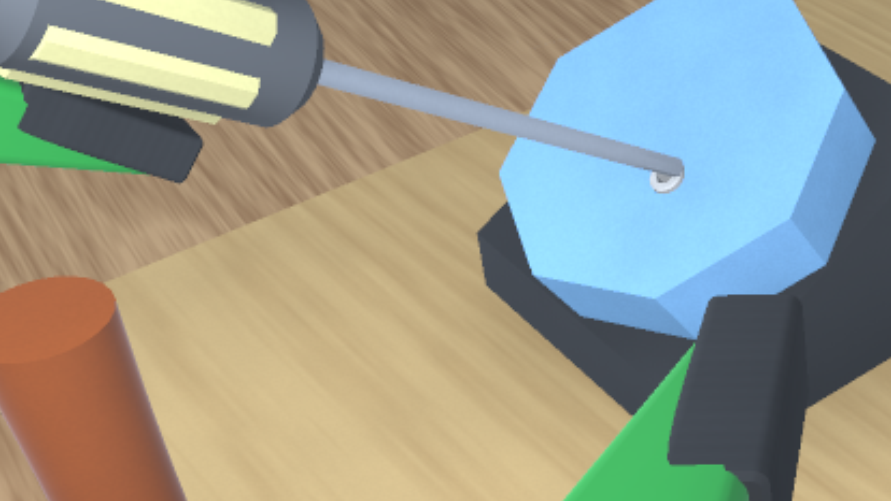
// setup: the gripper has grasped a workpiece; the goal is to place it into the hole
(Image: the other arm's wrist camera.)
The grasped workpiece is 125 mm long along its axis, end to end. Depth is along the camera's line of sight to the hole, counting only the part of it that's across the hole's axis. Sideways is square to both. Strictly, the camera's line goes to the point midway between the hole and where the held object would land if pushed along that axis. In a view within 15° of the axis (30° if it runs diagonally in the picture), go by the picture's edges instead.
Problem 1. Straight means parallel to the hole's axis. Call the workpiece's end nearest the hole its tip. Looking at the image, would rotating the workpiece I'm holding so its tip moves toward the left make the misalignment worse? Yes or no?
No
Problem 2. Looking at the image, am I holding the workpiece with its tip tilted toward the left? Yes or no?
No
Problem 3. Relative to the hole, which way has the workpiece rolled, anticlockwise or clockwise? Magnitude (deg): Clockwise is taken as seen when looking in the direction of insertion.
Hard to tell from this view: probably between 22 degrees clockwise and 13 degrees anticlockwise. I'd look again from closer, or from another side.
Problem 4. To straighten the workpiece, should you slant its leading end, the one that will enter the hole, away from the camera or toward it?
toward
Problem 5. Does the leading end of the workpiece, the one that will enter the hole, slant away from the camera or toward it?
away
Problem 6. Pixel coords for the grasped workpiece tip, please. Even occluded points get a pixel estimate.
(678, 168)
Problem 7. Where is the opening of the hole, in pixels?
(664, 174)
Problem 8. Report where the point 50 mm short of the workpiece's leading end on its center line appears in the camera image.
(472, 112)
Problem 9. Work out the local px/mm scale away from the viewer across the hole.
3.6
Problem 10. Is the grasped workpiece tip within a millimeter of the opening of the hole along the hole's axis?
Yes
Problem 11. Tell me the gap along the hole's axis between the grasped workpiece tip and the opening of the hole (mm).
0.8 mm
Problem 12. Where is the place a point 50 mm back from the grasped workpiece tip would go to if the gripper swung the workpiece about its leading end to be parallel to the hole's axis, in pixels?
(545, 13)
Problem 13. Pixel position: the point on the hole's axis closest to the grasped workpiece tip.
(662, 172)
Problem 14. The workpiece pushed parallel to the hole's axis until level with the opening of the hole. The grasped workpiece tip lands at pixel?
(679, 170)
